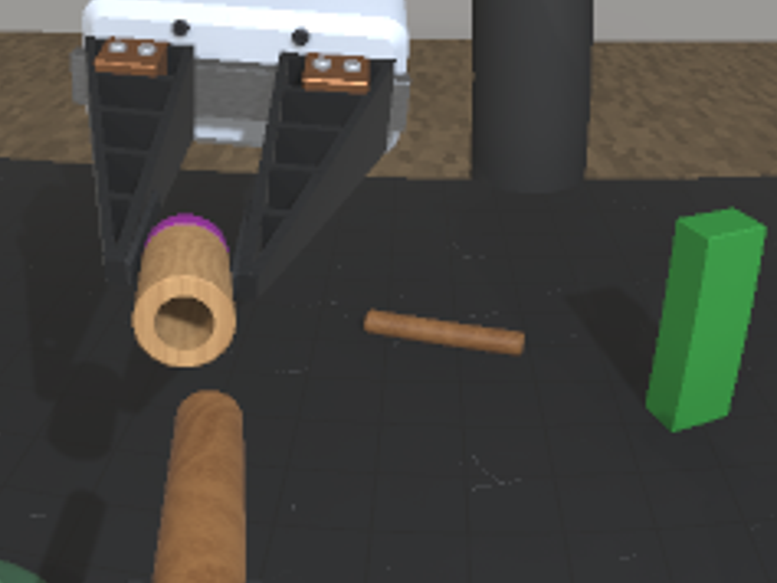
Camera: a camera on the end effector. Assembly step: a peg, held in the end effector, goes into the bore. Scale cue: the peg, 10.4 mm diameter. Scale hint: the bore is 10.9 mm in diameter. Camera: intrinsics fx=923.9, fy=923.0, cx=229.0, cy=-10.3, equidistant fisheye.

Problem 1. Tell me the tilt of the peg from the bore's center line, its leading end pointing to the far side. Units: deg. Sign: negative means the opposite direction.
4.9
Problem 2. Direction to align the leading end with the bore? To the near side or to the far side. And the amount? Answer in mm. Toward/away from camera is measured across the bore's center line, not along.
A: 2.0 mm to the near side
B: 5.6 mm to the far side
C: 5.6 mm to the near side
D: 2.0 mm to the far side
C
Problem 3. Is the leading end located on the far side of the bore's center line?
yes
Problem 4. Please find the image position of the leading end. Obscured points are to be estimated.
(209, 417)
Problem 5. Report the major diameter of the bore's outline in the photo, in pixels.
61
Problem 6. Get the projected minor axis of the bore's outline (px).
54
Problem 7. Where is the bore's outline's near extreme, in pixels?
(183, 296)
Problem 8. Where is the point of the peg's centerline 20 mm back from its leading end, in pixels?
(205, 477)
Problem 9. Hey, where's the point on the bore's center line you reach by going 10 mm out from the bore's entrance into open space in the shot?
(183, 346)
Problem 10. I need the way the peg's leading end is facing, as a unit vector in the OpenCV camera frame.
[0.00, 0.03, 1.00]
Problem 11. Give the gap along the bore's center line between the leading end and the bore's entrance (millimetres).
25.1
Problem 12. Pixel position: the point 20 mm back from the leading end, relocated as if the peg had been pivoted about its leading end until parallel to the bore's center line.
(212, 487)
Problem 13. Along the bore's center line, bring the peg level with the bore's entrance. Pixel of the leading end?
(207, 350)
